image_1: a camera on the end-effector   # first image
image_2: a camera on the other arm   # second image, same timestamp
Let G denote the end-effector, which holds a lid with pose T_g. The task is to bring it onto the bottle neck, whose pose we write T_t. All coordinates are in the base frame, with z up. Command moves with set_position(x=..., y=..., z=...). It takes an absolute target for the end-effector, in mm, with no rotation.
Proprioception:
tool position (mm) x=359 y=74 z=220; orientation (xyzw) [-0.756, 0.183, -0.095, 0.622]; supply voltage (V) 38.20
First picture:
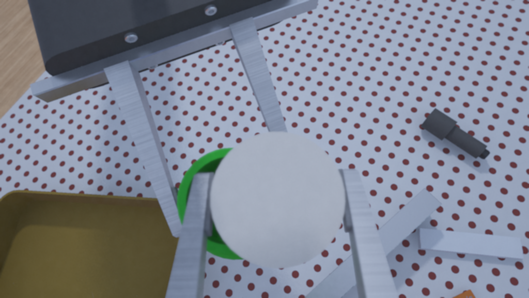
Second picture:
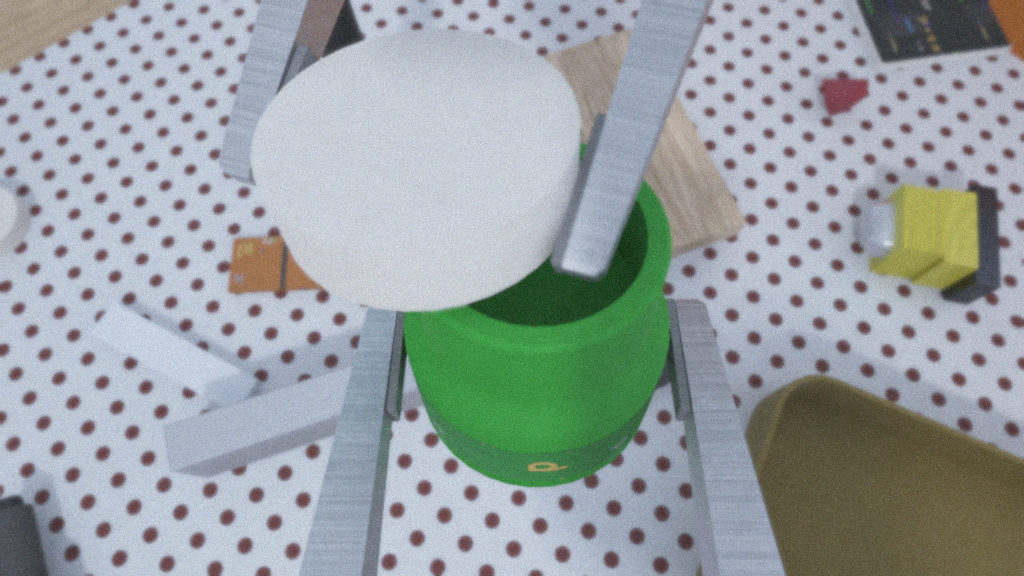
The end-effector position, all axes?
x=359 y=74 z=220
